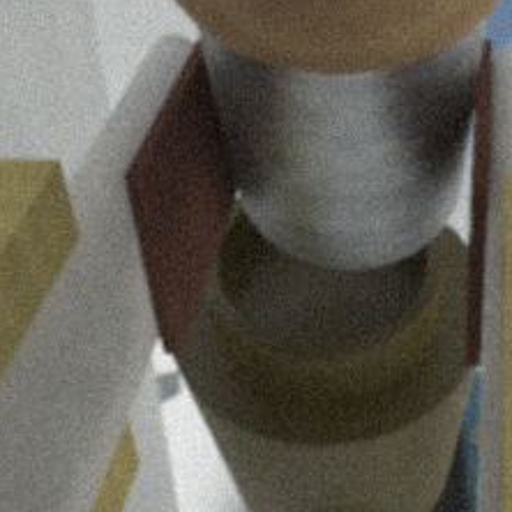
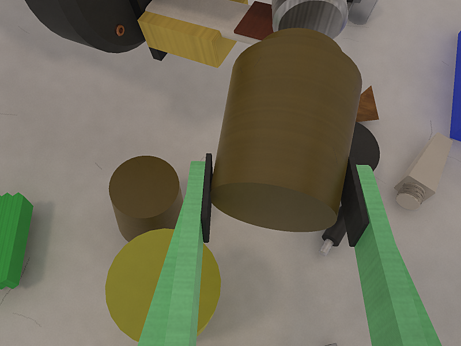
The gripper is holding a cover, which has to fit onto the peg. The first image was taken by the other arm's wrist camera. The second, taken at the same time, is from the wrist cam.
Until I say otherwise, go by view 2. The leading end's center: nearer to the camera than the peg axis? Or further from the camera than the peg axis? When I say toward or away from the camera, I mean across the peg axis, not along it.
Further

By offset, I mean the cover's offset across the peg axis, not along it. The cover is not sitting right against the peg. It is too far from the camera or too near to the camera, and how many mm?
Too far from the camera, by 2.9 mm.

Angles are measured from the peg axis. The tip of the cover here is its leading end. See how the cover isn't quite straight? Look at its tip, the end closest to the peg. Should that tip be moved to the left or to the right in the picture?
Left

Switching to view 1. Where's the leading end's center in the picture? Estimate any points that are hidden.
(323, 255)

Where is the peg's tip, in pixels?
(351, 176)

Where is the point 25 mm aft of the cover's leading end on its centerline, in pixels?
(333, 363)

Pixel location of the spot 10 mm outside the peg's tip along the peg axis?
(353, 219)

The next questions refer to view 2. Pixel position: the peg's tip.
(309, 26)

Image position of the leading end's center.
(298, 62)

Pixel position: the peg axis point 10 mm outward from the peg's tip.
(311, 49)

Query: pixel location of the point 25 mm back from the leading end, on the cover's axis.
(286, 124)

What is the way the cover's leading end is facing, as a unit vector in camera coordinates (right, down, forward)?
[0.22, -0.89, 0.40]

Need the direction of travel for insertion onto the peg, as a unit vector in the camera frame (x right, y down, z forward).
[0.03, -0.91, 0.41]

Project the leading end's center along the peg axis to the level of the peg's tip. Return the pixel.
(296, 35)

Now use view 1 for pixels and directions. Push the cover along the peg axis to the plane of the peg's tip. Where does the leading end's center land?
(318, 207)

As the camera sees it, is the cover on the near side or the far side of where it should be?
the near side
